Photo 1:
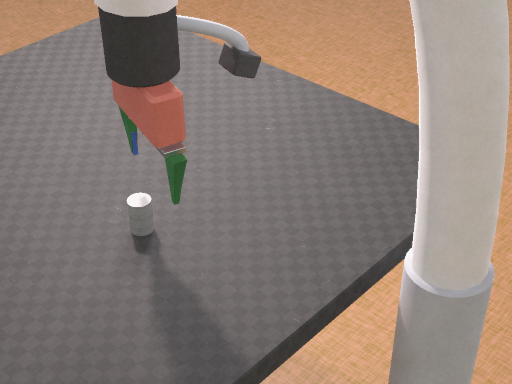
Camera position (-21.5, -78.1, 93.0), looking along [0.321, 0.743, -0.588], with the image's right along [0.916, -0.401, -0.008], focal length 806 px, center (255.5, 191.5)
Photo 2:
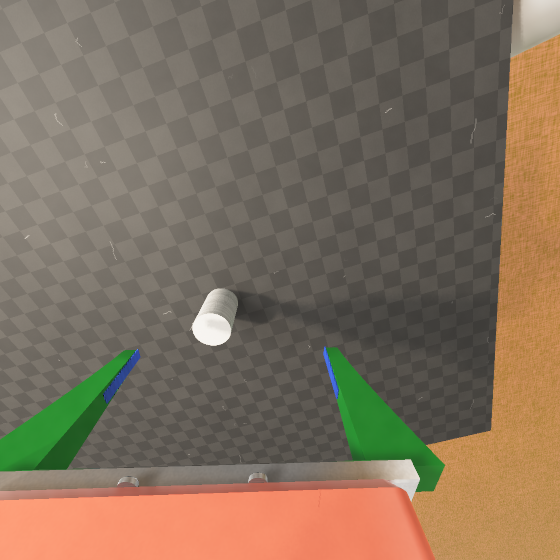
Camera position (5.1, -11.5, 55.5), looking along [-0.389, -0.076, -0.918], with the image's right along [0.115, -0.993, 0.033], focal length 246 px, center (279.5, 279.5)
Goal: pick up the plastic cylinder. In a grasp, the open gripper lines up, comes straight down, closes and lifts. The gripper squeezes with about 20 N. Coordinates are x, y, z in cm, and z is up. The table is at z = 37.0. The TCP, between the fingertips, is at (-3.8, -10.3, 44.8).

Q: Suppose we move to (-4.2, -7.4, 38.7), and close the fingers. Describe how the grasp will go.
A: It slips out as the fingers close.

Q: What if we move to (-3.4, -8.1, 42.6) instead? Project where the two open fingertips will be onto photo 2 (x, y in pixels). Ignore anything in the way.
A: (118, 319) and (282, 318)

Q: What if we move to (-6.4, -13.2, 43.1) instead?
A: (203, 371) and (354, 369)
